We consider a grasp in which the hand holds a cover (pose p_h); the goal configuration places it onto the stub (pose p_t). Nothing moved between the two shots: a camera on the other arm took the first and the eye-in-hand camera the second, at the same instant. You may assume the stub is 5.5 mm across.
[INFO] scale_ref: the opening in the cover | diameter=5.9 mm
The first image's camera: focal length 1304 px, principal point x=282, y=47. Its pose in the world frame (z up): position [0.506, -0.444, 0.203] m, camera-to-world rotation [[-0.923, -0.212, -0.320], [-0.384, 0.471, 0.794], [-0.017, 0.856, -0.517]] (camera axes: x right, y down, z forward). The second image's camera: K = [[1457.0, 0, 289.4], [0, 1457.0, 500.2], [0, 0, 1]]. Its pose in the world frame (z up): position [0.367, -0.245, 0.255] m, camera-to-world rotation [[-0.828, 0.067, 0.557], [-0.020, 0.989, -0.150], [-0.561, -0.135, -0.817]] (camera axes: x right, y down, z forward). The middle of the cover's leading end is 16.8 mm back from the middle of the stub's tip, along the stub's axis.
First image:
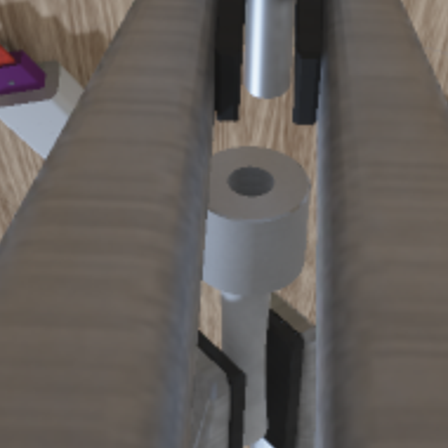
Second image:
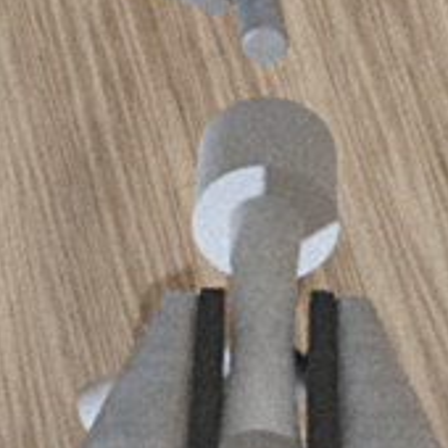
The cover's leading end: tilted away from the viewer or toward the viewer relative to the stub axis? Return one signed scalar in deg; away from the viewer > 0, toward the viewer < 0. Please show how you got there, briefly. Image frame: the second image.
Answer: Leading end at x=267, y=154
30 mm back along its center line: x=262, y=345
If it were straight, that would be at x=305, y=375
The difference has a component of 32.0 px toward the viewer
At about 6.29 px/mm, that's 32.0 / 6.29 = 5.1 mm
Its back end leans asin(5.1 / 30) = 10° that way, so its leading end points away from the viewer
Final answer: 10
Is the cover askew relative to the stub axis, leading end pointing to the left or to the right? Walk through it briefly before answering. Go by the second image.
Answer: Leading end at x=267, y=154
30 mm back along its center line: x=262, y=345
If it were straight, that would be at x=305, y=375
The difference has a component of 36.5 px to the left
At about 10.41 px/mm, that's 36.5 / 10.41 = 3.5 mm
Its back end leans asin(3.5 / 30) = 7° that way, so its leading end points to the right
Final answer: right
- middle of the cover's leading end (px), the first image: x=251, y=181
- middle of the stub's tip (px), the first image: x=267, y=83
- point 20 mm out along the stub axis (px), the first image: x=262, y=191
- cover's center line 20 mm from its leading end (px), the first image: x=245, y=298
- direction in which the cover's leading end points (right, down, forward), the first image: [0.05, -0.84, -0.55]
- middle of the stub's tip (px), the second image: x=265, y=46
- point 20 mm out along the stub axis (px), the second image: x=288, y=173
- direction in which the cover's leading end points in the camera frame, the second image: [0.01, -0.76, 0.65]
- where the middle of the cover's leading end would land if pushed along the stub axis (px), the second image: x=249, y=49
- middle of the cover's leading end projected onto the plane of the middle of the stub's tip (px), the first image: x=253, y=89
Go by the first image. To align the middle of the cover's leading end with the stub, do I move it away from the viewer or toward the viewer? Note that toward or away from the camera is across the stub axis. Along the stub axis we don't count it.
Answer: away
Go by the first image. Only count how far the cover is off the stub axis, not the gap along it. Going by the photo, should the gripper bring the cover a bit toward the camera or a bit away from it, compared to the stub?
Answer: A bit away from the camera, 1.1 mm.
